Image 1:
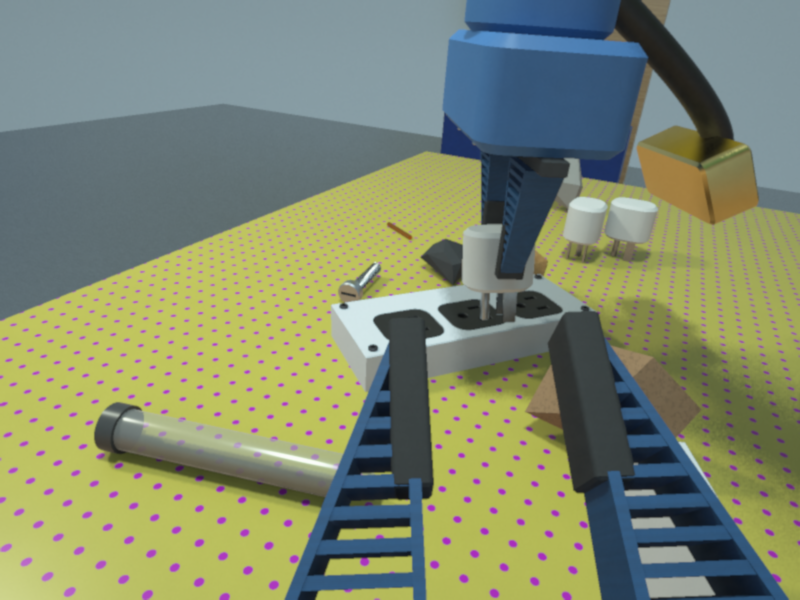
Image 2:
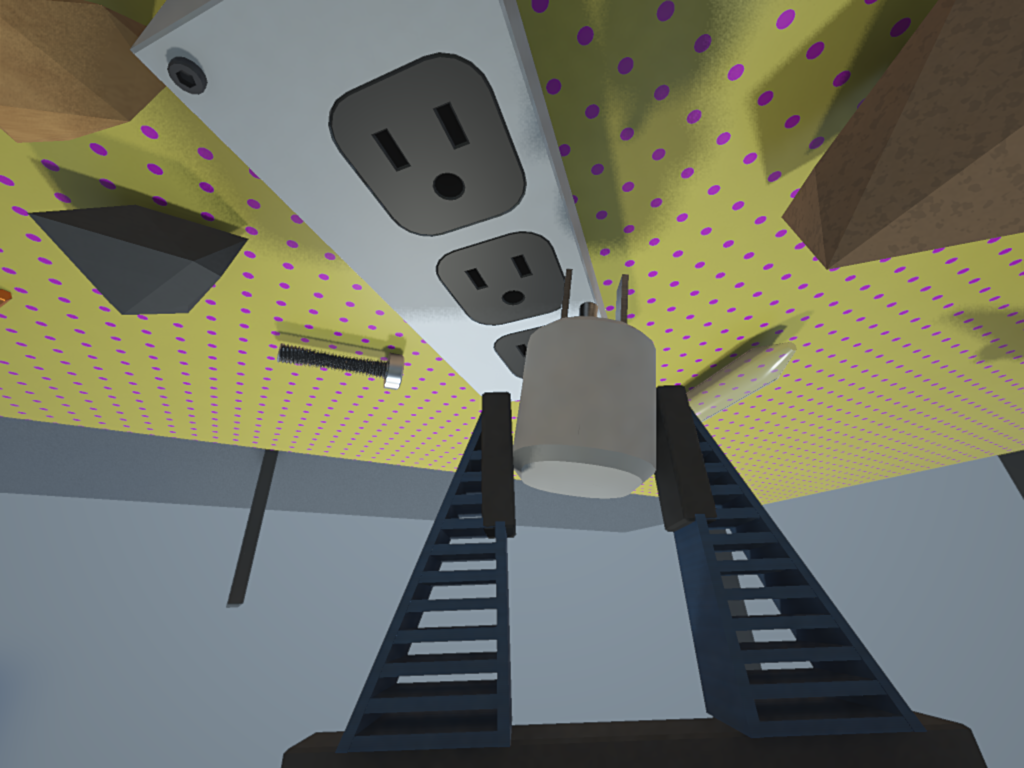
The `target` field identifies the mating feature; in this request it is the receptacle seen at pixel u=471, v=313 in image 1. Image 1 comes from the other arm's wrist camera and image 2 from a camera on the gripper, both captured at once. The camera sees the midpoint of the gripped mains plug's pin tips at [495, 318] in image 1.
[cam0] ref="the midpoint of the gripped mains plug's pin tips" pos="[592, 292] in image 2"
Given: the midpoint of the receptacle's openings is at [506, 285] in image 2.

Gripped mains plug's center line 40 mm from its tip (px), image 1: [498, 242]
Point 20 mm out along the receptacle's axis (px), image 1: [476, 281]
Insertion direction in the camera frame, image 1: [-0.06, 0.88, 0.46]
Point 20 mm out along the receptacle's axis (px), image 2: [508, 347]
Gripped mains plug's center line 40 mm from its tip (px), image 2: [579, 449]
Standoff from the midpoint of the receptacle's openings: 9.2 mm
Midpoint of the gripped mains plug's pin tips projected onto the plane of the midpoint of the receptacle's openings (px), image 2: [587, 263]
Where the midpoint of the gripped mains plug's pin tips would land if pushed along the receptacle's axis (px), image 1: [493, 333]
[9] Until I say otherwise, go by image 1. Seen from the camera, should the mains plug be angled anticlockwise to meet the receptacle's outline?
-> Yes
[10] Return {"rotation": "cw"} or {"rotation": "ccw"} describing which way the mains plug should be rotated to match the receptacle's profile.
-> {"rotation": "ccw"}
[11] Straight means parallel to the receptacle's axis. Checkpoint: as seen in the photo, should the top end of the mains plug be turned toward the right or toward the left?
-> right
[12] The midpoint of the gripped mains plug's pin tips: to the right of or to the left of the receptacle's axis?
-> Right
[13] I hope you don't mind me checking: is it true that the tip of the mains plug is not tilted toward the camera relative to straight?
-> No
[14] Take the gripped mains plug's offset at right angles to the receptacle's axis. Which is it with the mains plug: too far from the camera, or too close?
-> Too close to the camera, 18.3 mm.
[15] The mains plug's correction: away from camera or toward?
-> Away from the camera.
